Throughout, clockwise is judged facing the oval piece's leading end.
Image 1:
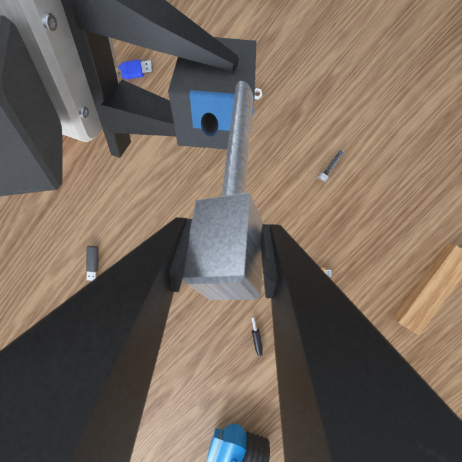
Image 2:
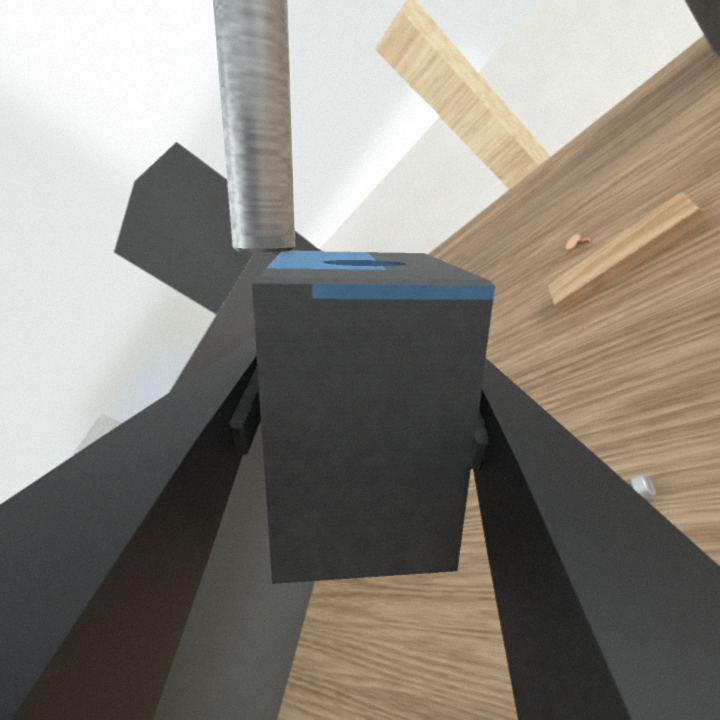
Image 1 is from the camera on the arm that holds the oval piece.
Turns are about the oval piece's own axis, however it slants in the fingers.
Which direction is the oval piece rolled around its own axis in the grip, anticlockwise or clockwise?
clockwise

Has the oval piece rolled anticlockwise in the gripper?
no
